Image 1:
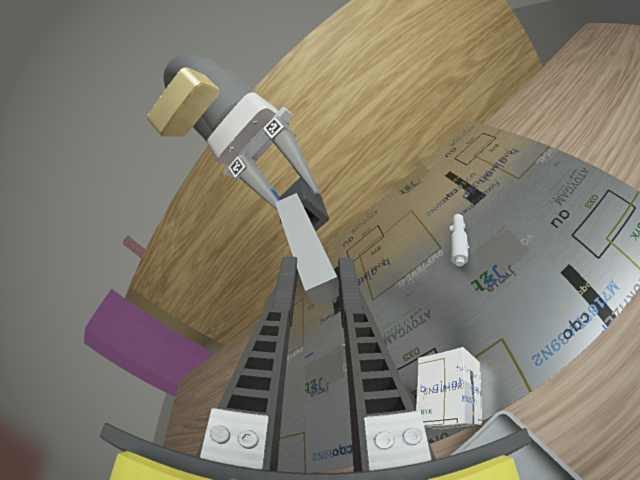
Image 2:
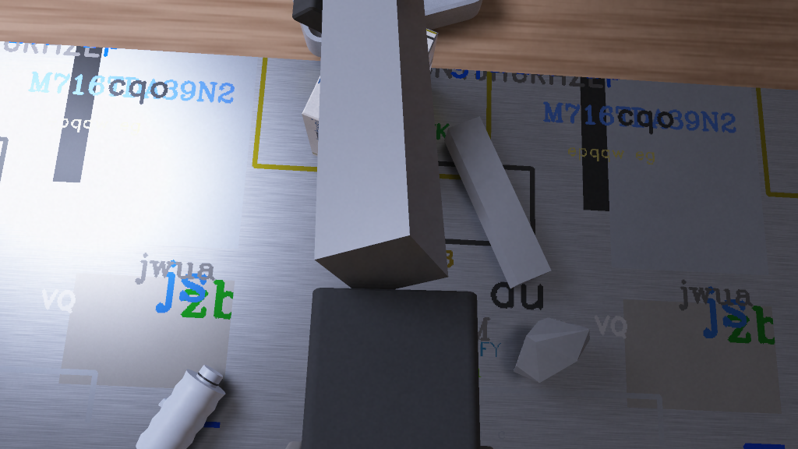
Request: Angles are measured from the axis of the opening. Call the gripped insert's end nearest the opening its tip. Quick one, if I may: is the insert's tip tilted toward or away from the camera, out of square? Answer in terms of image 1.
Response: Toward
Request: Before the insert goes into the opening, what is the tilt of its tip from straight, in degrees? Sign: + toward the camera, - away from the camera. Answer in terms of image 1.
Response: +5.7°
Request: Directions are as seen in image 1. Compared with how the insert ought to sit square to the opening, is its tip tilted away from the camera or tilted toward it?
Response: Toward it
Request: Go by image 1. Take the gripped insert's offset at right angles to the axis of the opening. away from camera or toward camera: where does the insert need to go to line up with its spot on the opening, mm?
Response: away from camera, 15.7 mm
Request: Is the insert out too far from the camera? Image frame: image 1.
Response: No
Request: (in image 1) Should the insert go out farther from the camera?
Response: Yes
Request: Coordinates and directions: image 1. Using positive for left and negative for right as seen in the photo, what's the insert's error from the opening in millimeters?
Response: +9.7 mm
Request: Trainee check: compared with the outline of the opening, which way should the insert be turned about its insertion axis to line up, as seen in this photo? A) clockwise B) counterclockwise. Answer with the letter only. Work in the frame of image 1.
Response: B
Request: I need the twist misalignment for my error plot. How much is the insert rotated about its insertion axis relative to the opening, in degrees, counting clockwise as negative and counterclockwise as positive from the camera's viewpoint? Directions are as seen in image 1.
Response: -25.0°
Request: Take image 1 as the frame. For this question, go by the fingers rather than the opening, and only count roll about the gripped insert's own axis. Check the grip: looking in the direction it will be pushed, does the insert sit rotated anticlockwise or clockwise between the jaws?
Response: It sits rotated anticlockwise between the jaws.
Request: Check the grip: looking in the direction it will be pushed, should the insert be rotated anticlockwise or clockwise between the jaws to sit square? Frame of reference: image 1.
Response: It should be rotated clockwise between the jaws.
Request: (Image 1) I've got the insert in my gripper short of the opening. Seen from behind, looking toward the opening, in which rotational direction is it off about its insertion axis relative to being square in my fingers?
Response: Counter-clockwise
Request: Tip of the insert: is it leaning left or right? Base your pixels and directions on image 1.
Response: Left.
